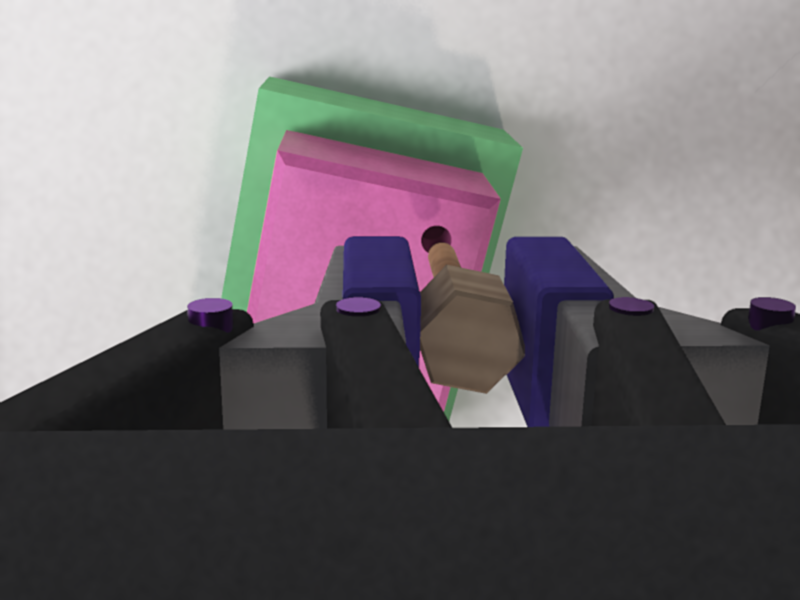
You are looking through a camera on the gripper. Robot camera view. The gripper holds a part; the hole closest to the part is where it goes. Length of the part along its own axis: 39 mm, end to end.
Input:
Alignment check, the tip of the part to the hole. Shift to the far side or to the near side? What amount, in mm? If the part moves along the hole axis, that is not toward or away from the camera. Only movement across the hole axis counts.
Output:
near side, 0.1 mm
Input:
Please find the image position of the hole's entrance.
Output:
(436, 240)
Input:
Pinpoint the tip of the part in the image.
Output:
(441, 256)
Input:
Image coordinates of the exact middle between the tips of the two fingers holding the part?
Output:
(455, 301)
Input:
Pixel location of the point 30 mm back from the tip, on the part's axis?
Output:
(462, 318)
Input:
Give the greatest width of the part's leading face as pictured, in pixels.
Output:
28 px
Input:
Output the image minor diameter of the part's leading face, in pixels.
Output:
27 px
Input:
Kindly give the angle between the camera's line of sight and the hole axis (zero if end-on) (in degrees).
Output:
15.9°
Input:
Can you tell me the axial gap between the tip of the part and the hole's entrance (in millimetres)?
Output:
9.7 mm
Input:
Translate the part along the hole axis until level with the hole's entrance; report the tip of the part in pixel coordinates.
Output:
(436, 241)
